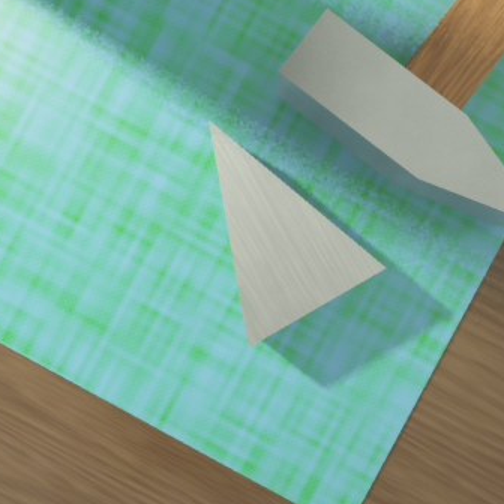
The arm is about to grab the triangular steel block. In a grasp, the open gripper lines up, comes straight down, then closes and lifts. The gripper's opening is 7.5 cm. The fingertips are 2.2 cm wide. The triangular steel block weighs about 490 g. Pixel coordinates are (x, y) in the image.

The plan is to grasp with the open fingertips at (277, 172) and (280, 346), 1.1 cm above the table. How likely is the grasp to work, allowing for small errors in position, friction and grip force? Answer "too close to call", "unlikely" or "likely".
unlikely
